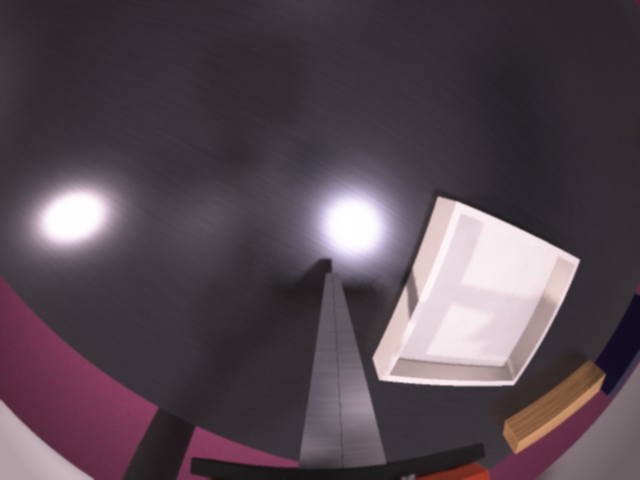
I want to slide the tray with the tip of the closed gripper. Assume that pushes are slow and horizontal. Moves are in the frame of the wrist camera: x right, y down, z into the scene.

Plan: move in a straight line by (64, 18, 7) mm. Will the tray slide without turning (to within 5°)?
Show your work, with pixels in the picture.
The push goes from (331, 275) to (448, 304).
In the picture, it goes mostly right.
The center of mass is at (486, 308). Projected to the push's height, it's at (491, 312).
The push's line passes through the center of mass.
Pushing right, through the center of mass, slides it with almost no turn.
Answer: Yes.

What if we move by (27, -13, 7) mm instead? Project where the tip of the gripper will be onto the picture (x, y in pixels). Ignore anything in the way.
(386, 246)

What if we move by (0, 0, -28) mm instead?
(335, 285)
